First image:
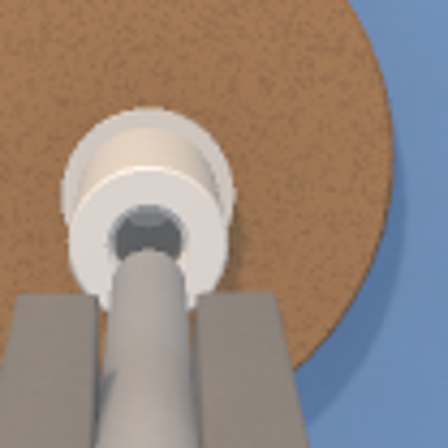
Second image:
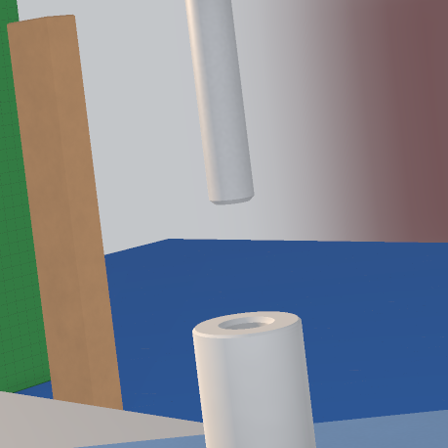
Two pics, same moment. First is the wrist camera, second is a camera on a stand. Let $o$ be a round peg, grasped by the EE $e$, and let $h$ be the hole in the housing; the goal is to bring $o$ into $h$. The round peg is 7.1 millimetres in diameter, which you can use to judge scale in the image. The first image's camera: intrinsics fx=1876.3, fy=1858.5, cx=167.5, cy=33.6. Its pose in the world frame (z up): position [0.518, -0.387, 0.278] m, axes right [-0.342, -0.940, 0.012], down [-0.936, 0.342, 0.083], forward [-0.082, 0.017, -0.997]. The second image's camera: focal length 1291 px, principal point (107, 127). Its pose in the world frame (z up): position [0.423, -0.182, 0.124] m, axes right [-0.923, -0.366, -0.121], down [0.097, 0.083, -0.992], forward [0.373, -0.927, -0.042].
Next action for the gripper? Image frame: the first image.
It's lined up and straight, so guide it straight in.
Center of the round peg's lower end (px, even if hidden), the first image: (148, 284)
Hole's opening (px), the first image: (148, 245)
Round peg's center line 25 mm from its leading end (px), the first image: (148, 350)
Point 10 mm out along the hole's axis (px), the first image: (148, 264)
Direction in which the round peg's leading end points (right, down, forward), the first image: [-0.01, -0.08, 1.00]
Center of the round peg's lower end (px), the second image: (232, 202)
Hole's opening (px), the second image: (246, 322)
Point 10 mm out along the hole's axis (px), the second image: (238, 259)
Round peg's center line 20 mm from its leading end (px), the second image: (216, 73)
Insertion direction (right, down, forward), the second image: [0.12, 0.99, 0.04]
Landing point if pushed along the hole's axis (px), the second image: (246, 322)
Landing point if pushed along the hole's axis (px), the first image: (148, 246)
